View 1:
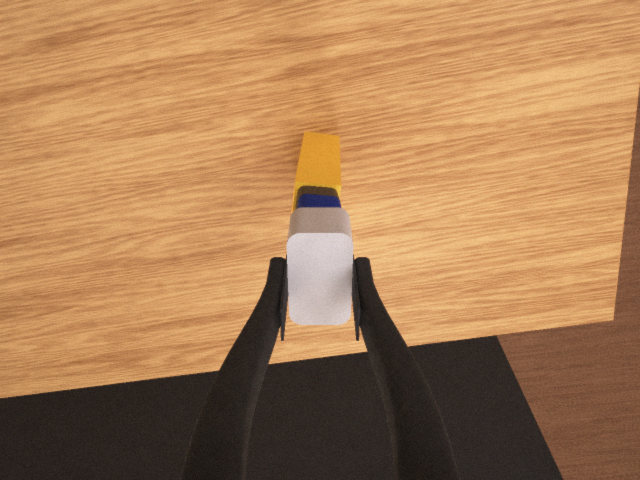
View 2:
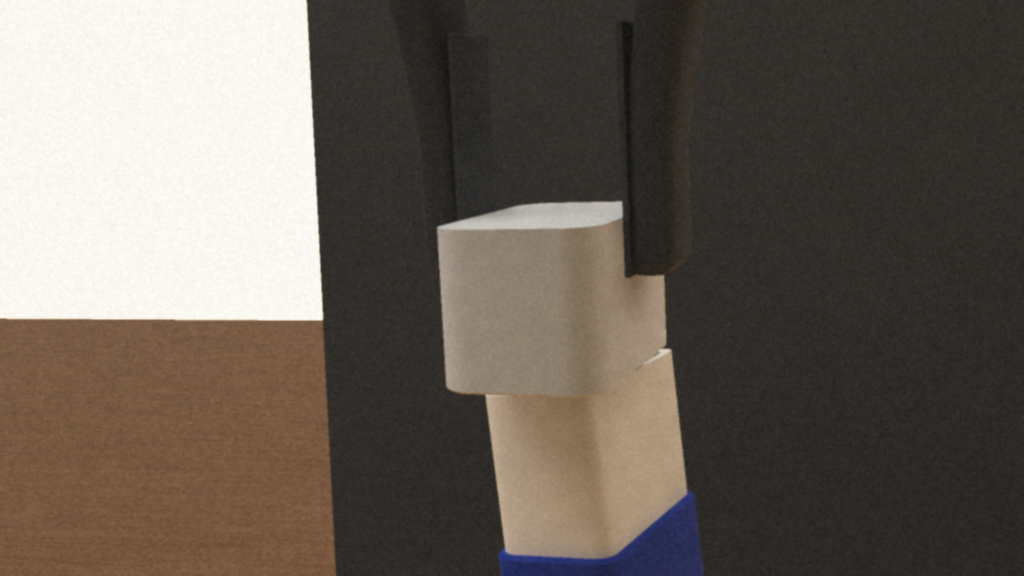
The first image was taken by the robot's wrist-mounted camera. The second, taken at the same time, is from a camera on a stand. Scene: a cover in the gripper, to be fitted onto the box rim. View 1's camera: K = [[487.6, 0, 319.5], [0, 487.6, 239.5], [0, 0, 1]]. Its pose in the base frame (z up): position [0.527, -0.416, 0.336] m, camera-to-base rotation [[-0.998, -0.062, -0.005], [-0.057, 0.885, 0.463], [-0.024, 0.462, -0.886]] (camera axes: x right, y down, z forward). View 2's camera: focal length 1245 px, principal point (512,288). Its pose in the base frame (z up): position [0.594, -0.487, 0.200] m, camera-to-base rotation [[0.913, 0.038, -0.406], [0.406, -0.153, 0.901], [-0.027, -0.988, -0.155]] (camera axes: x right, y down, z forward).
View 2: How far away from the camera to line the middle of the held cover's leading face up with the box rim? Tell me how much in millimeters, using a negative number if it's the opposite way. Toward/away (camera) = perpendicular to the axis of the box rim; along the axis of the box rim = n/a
14.6
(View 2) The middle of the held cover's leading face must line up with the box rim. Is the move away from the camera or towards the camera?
Away
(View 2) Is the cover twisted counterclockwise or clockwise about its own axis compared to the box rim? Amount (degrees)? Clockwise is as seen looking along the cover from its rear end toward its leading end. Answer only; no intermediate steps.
7 deg counterclockwise
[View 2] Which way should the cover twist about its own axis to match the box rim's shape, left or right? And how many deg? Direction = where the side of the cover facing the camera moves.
7 deg left
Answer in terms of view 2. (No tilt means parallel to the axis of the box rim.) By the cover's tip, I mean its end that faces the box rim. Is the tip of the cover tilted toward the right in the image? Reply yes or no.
no
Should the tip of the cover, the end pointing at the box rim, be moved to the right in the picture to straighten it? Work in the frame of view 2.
Yes
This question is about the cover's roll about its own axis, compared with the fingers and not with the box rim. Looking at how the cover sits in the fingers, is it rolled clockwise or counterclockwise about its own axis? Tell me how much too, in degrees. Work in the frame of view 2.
0 deg
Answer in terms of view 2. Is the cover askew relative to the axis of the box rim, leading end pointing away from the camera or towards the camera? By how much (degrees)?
2 deg away
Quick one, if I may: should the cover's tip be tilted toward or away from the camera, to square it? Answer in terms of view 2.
Toward
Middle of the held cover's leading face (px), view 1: (319,251)
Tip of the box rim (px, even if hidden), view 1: (323,276)
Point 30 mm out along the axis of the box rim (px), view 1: (331,318)
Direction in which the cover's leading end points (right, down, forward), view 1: [0.00, -0.47, 0.89]
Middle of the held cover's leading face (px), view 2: (562,364)
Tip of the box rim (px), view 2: (582,371)
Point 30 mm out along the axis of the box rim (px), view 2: (560,186)
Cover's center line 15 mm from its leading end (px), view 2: (558,265)
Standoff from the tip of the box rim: 3.9 mm
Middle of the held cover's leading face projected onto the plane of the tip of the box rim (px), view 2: (566,390)
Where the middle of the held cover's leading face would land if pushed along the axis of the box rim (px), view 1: (319,247)
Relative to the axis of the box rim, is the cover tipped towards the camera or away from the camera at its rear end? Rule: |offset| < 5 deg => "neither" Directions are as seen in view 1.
neither
